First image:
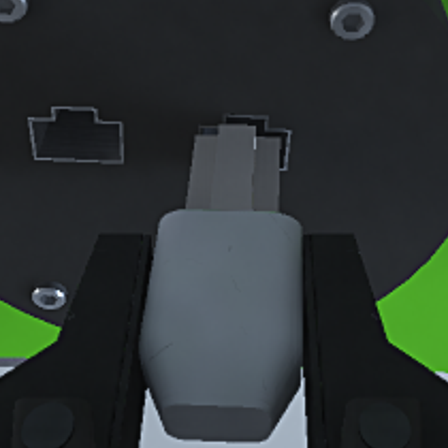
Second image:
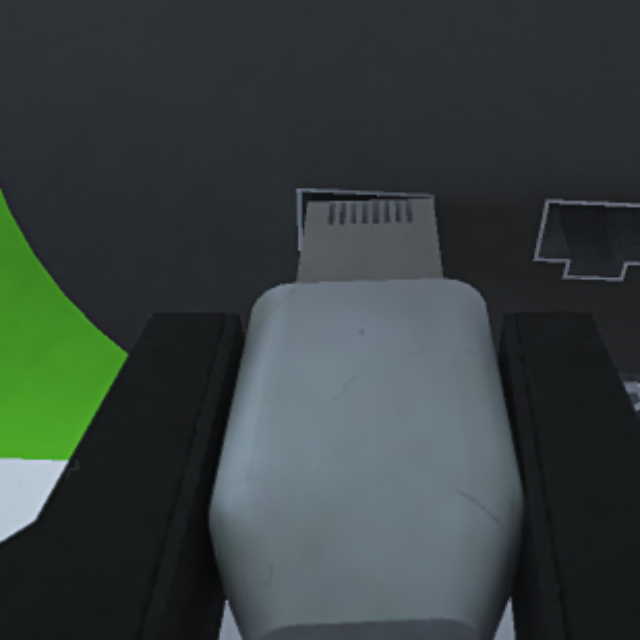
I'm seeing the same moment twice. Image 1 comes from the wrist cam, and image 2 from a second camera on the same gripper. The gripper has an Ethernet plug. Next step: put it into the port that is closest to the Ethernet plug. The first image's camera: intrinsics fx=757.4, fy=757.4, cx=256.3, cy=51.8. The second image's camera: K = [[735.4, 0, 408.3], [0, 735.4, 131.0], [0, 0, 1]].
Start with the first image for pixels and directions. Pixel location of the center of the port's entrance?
(243, 148)
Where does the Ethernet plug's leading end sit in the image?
(238, 151)
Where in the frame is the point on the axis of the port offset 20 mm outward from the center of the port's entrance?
(241, 261)
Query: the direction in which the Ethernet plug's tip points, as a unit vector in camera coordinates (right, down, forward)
[0.04, -0.64, 0.76]
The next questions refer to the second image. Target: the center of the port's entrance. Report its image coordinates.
(364, 223)
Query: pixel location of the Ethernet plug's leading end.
(371, 227)
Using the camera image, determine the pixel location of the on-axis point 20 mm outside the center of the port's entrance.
(351, 401)
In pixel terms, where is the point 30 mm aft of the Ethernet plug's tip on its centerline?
(369, 525)
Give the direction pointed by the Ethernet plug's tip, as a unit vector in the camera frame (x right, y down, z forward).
[-0.04, -0.47, 0.88]
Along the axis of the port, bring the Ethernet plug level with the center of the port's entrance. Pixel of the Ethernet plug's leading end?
(371, 223)
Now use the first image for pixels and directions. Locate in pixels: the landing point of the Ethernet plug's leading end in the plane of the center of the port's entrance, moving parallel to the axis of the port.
(238, 148)
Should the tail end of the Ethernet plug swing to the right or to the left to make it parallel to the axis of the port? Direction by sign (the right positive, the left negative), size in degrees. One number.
2
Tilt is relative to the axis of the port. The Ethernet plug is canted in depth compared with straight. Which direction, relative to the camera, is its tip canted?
Toward the camera
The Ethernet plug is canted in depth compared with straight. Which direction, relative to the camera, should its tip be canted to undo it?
Away from the camera
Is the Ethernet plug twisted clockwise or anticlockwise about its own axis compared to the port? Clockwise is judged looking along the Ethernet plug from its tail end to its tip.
Anticlockwise
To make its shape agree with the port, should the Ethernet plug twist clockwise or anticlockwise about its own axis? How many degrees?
Clockwise, 3°
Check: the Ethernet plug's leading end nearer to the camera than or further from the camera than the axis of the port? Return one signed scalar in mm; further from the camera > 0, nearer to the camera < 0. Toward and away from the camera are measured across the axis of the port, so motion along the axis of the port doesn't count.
0.0
